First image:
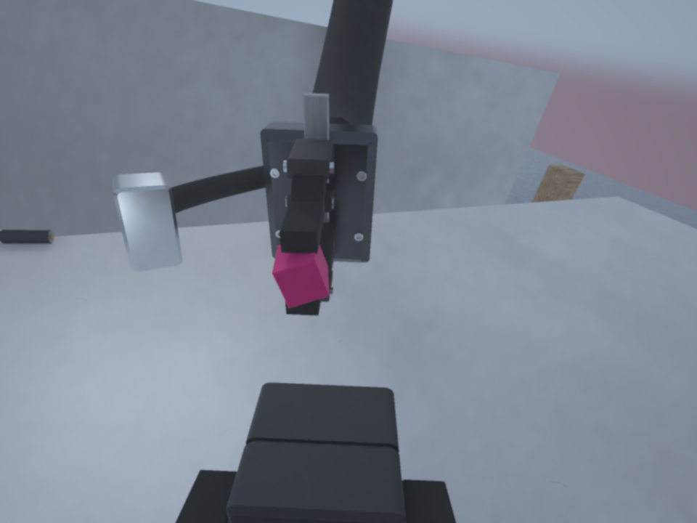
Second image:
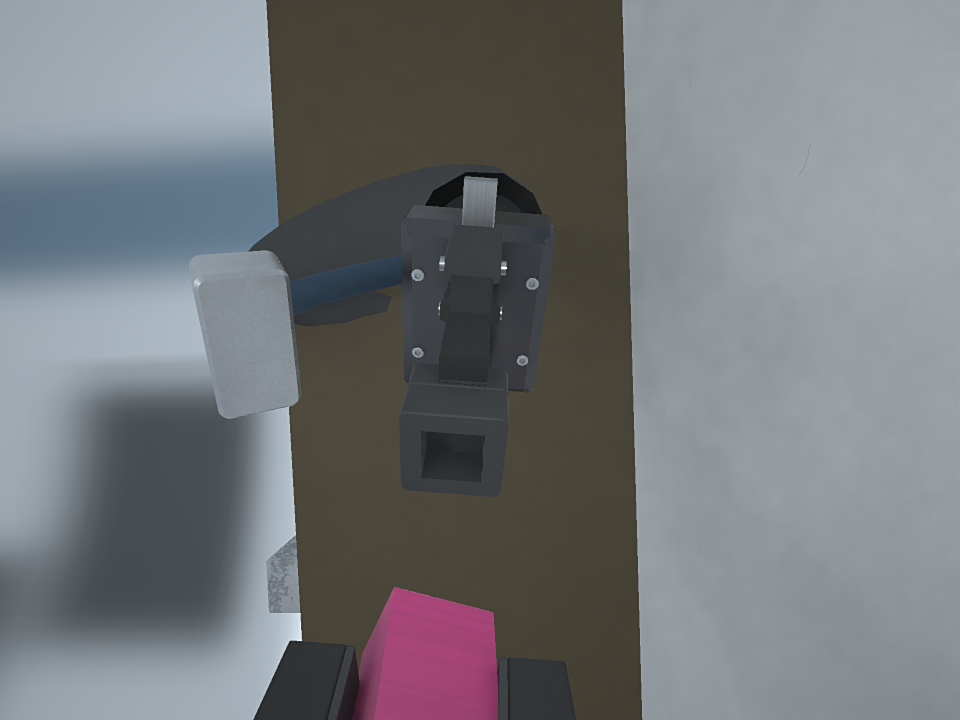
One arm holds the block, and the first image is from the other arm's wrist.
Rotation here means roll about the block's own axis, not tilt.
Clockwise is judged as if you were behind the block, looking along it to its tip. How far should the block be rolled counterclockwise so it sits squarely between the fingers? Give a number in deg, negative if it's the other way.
19

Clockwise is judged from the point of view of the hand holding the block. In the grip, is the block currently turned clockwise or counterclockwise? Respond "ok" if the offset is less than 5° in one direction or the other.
Clockwise
